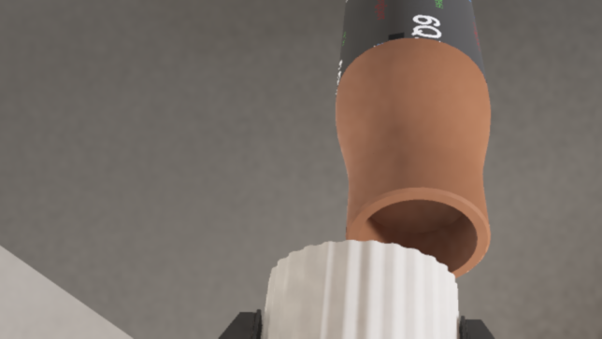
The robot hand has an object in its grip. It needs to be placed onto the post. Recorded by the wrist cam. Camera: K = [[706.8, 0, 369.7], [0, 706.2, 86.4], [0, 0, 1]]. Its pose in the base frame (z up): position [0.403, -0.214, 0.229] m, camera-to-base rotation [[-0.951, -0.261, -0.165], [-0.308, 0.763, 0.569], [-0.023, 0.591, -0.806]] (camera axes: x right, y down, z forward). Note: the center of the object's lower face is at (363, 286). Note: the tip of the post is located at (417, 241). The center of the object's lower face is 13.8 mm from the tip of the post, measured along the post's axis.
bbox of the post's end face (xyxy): [348, 191, 487, 285]
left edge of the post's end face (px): (348, 241)
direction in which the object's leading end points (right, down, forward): [0.04, -0.75, 0.66]
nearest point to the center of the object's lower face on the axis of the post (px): (420, 297)
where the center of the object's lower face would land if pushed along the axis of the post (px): (365, 231)
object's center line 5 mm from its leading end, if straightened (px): (362, 308)
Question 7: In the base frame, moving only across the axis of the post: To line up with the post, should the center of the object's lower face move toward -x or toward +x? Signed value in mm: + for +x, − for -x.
-11.2
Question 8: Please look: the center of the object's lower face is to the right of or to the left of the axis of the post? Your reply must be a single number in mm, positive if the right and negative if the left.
-10.8
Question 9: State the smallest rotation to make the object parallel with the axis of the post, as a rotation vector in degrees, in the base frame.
[12, 3, 0]
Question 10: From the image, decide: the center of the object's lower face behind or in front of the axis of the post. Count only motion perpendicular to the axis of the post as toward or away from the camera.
in front
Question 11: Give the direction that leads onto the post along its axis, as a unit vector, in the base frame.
[0.00, 0.00, -1.00]
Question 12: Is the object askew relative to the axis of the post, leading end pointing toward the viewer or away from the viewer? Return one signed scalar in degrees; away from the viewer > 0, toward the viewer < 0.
-12
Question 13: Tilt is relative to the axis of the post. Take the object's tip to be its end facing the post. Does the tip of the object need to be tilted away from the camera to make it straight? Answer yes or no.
yes
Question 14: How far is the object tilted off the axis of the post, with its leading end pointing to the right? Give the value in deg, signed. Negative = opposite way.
1
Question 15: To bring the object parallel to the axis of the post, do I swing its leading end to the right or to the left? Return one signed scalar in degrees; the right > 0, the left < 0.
-1
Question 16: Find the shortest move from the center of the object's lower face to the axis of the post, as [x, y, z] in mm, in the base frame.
[-11.2, -0.6, 0.0]
